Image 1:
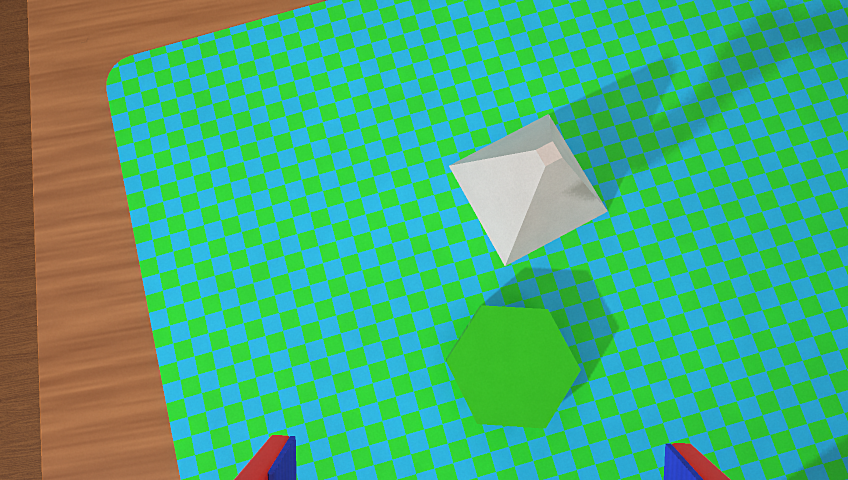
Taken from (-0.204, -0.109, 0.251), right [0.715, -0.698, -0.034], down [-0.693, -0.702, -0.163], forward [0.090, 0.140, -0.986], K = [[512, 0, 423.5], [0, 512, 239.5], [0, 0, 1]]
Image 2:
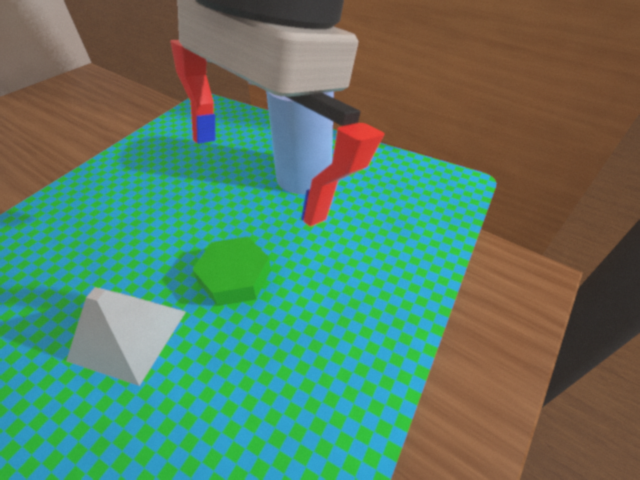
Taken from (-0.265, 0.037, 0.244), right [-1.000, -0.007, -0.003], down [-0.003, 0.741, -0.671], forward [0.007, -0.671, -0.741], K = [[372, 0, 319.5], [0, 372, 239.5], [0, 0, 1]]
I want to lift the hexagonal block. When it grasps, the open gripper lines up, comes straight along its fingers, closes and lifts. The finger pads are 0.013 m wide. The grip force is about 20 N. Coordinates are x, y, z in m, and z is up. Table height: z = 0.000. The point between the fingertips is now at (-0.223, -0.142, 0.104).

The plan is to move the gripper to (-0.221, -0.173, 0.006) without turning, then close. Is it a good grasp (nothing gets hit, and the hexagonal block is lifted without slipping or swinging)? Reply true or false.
false
